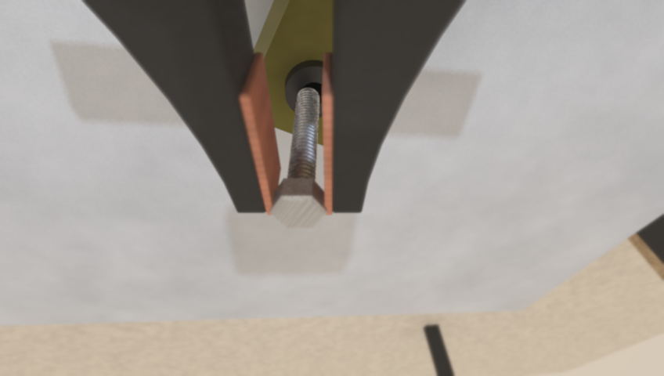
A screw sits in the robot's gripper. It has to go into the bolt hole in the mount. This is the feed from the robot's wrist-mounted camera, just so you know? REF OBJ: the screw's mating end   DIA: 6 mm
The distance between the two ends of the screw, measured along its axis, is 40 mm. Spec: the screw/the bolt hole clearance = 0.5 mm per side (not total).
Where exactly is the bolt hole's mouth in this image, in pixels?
(314, 93)

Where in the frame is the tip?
(308, 96)

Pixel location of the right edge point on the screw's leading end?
(319, 96)

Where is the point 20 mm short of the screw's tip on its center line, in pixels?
(304, 145)

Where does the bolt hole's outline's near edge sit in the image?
(312, 82)

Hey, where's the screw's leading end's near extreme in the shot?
(307, 87)

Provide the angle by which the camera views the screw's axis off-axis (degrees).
32

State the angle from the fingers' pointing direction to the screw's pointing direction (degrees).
90

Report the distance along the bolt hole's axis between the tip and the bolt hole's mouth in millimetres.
1.5 mm

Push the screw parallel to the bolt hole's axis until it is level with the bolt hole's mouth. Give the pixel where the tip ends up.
(308, 93)

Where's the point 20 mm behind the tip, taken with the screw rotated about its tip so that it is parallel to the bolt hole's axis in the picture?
(313, 145)

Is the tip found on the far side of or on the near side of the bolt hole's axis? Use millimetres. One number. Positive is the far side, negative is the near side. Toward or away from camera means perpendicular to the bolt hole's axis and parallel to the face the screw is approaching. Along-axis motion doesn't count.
-0.2

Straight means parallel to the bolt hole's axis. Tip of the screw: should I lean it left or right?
Left.

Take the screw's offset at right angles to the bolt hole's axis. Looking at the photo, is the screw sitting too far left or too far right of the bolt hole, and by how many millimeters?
Too far left, 1.6 mm

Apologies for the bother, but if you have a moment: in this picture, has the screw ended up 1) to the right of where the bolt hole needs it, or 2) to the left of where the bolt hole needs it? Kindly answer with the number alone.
2

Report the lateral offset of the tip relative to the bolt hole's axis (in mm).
1.6
